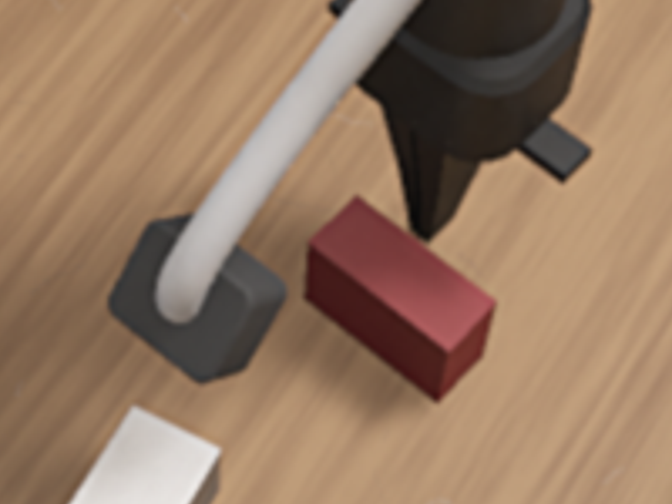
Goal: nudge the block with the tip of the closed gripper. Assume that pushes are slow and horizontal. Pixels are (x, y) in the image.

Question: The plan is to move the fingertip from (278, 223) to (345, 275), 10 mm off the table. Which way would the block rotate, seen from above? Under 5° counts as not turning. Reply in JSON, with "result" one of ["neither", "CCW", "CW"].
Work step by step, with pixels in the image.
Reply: In the image, it goes mostly right.
The center of mass is at (397, 300). Projected to the push's height, it's at (395, 313).
The push's line passes through the center of mass.
Pushing right, through the center of mass, slides it with almost no turn.
Answer: {"result": "neither"}
